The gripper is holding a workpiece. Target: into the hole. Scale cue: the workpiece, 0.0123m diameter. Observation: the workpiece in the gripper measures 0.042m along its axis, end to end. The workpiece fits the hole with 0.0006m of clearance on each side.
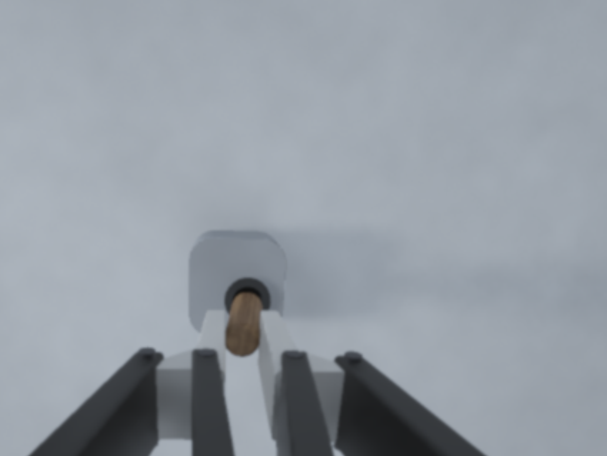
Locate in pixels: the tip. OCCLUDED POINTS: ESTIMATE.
(247, 306)

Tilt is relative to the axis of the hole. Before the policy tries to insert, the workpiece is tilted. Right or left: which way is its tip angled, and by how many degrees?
Right, 5.5 degrees

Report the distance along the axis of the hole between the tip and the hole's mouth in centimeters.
0.94 cm

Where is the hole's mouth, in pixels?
(247, 301)

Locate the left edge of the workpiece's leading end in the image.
(236, 308)

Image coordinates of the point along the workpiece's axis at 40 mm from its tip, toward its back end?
(241, 339)

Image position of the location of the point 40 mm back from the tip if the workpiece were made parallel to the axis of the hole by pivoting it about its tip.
(253, 339)

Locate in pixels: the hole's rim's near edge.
(244, 286)

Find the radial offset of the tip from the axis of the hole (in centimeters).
0.09 cm
